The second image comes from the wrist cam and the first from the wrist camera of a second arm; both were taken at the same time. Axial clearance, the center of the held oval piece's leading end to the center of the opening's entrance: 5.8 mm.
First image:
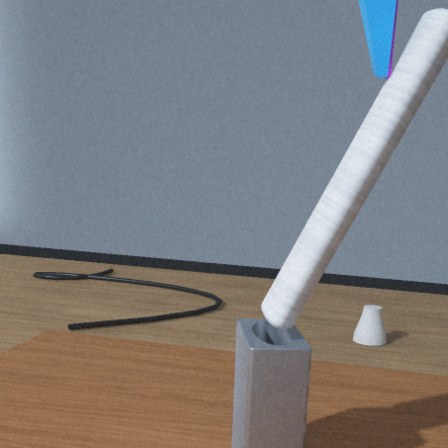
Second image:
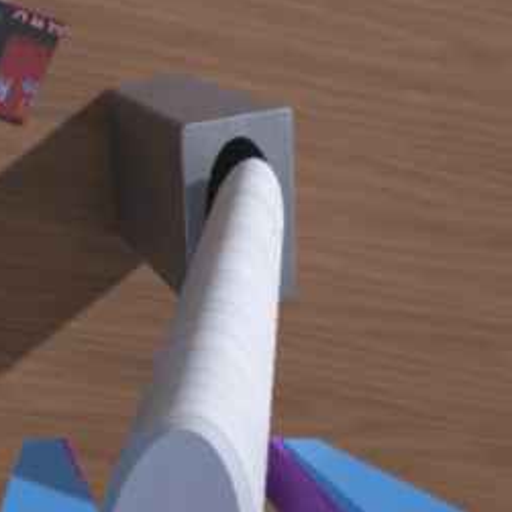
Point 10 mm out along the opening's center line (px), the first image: [273, 308]

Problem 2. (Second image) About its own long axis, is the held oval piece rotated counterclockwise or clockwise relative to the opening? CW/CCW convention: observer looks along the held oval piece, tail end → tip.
Clockwise

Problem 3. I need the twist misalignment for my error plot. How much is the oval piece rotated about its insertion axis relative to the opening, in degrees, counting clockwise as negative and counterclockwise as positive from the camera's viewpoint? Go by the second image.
-10°
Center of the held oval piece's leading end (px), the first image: [276, 316]

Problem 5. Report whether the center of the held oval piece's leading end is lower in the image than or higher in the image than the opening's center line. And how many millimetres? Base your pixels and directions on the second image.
Lower, 3.3 mm
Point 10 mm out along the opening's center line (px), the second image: [260, 228]
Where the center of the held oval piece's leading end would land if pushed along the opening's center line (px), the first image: [275, 330]
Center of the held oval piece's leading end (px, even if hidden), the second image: [243, 237]
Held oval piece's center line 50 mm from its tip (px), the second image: [226, 317]

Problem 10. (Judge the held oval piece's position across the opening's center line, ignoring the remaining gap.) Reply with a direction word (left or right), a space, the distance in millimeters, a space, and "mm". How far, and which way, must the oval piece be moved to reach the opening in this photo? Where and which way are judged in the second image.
right 1.3 mm
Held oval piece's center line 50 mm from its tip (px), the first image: [339, 205]
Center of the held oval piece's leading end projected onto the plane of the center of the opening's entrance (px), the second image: [232, 229]

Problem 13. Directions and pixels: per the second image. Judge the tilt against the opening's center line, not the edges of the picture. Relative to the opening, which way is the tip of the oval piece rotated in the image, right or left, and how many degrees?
Right, 26 degrees

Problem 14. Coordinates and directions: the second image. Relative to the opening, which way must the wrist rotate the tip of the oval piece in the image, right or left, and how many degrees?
Left, 26 degrees
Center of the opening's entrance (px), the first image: [272, 332]
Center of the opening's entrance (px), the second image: [240, 214]
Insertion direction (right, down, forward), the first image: [-0.07, 0.95, 0.30]

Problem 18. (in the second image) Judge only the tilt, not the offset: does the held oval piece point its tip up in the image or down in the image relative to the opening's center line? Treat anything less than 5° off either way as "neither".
neither

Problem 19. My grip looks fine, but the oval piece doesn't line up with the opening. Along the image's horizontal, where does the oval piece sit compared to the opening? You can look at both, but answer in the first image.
To the right of it.

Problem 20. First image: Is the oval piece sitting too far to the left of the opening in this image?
No
